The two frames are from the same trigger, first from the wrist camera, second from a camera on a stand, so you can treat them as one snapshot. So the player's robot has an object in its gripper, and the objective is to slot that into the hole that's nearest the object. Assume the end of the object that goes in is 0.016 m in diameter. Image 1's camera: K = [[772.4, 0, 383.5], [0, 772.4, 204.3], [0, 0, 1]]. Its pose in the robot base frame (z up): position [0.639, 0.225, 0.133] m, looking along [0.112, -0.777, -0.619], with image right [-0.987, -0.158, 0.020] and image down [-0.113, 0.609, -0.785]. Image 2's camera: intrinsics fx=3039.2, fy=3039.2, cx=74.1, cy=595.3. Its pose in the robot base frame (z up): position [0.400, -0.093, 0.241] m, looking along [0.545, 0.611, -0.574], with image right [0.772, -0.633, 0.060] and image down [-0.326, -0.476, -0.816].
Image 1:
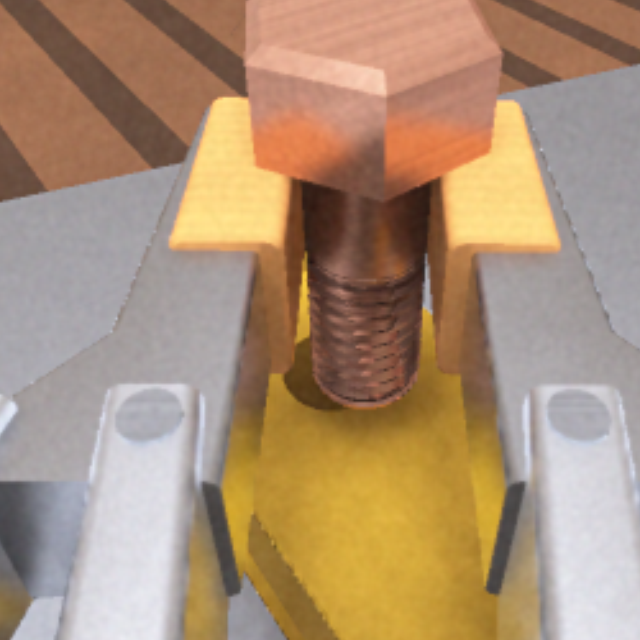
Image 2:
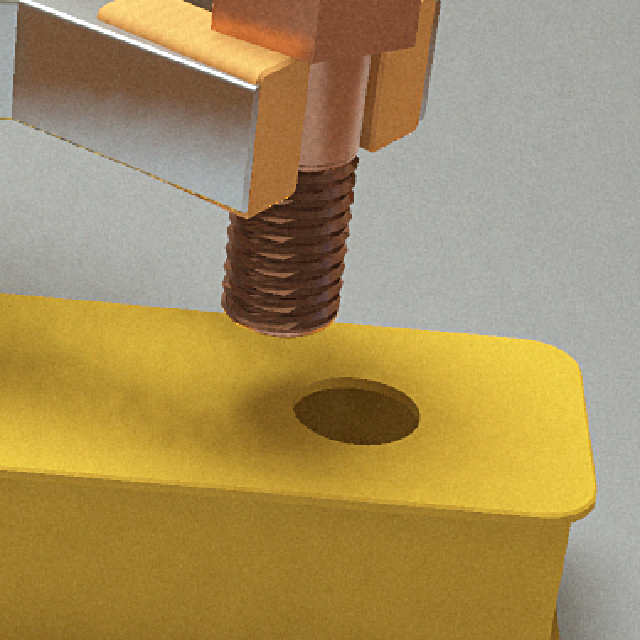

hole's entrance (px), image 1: [333, 368]
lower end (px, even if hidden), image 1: [365, 367]
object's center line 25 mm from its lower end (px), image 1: [366, 237]
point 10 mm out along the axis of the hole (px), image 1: [332, 327]
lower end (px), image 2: [279, 309]
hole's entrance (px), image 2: [356, 410]
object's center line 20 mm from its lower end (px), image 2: [294, 173]
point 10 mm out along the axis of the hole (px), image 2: [365, 345]
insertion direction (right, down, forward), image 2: [-0.06, 0.82, 0.57]
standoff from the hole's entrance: 13.1 mm
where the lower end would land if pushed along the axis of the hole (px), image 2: [269, 394]
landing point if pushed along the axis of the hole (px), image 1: [364, 422]
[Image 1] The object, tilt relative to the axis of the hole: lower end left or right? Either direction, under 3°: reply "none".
none
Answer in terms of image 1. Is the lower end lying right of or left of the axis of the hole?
right
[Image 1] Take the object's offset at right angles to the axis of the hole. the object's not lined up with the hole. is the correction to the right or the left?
to the left
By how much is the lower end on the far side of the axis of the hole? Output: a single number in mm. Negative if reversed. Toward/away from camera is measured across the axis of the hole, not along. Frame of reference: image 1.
-10.8
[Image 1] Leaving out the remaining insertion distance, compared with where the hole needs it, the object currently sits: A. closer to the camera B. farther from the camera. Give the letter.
A
